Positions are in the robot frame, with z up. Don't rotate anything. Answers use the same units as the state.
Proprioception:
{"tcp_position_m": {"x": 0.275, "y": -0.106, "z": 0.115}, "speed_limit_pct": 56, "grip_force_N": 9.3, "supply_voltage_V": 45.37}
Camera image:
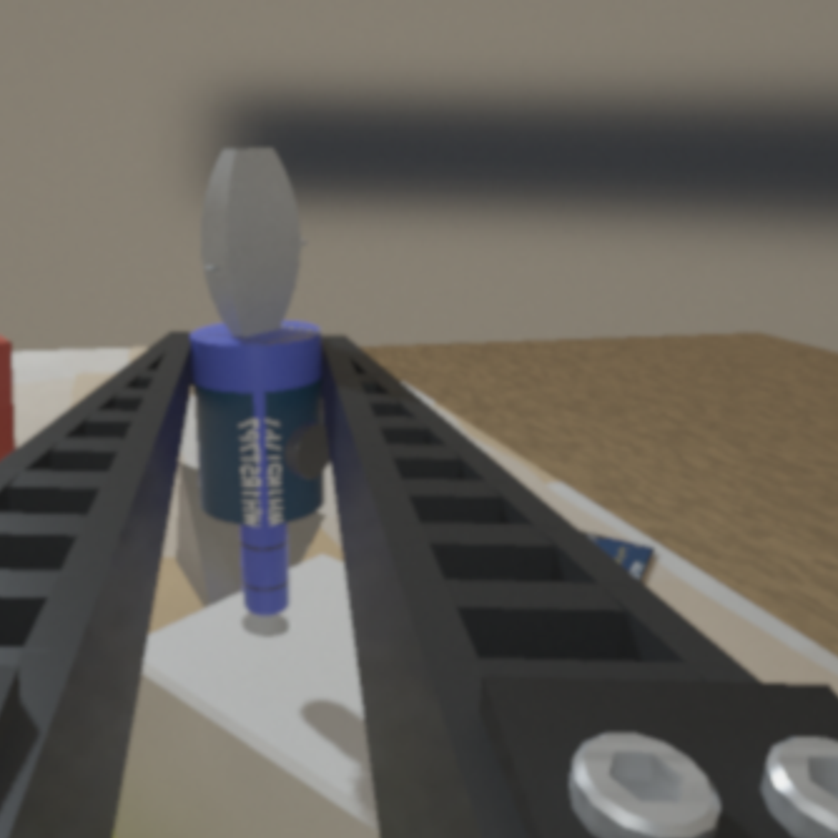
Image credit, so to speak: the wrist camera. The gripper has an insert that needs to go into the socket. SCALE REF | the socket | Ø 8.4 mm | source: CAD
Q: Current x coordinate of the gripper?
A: 0.275 m

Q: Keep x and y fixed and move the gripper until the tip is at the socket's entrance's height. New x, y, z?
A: {"x": 0.275, "y": -0.106, "z": 0.104}

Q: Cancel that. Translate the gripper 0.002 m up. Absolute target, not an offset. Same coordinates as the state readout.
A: {"x": 0.275, "y": -0.106, "z": 0.117}
